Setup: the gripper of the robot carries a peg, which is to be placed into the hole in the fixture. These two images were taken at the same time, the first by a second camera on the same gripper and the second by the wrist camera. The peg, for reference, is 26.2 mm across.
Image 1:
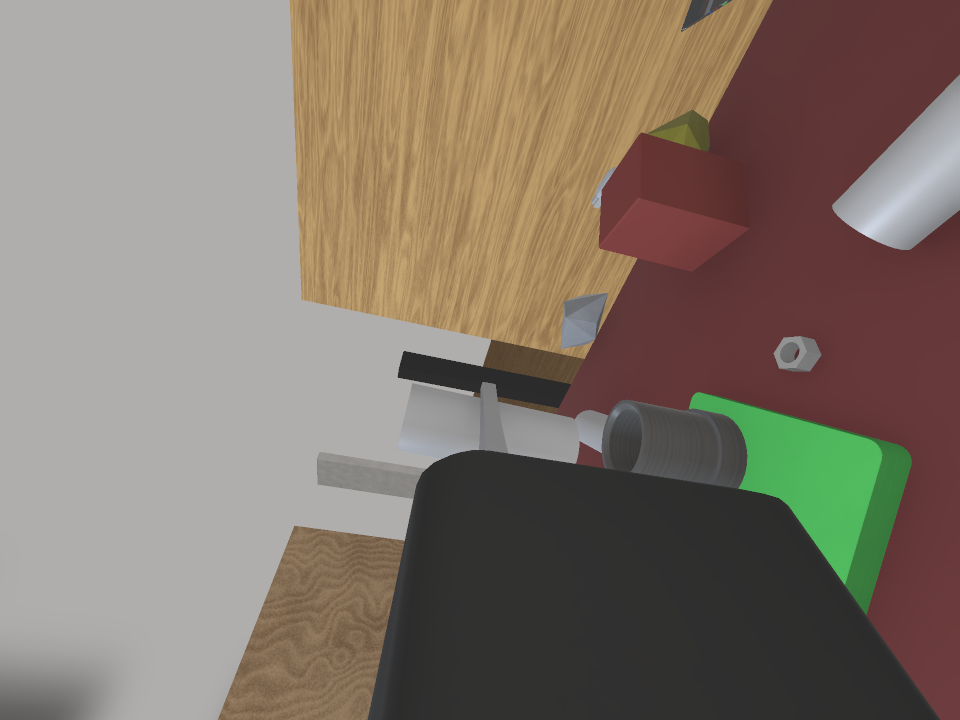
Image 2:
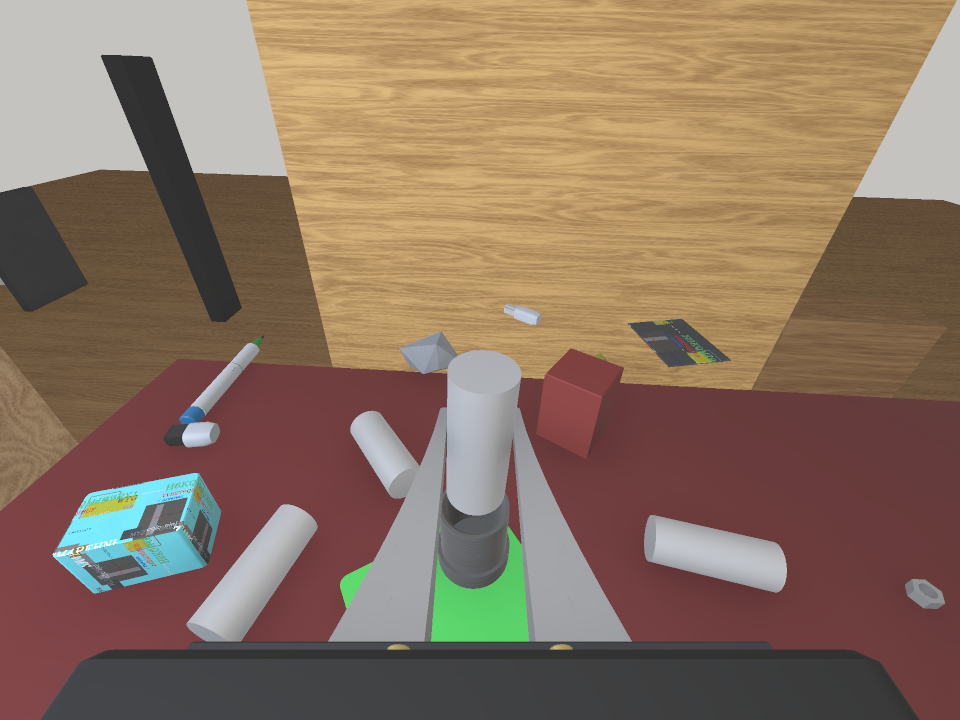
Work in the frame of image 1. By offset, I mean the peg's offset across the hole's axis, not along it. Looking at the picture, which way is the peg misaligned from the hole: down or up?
Down
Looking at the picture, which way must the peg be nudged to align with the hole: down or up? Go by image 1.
Up
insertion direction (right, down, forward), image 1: [0.97, 0.20, 0.14]
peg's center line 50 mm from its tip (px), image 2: [481, 406]
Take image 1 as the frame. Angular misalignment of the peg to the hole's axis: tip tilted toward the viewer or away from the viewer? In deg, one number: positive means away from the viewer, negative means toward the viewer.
1.1
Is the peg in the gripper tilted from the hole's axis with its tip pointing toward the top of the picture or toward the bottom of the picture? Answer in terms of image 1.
down
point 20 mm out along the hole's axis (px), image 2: [474, 480]
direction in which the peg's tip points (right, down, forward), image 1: [0.96, 0.22, 0.15]
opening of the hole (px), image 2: [474, 505]
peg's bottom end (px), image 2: [475, 489]
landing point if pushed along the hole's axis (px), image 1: [629, 460]
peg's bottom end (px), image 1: [565, 449]
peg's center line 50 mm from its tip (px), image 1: [446, 424]
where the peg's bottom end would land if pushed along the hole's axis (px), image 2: [474, 526]
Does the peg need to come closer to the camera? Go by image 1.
No.
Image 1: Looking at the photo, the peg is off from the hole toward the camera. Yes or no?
Yes
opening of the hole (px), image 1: [620, 439]
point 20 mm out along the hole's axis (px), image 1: [578, 432]
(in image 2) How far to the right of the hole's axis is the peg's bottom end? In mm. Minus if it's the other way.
0.5
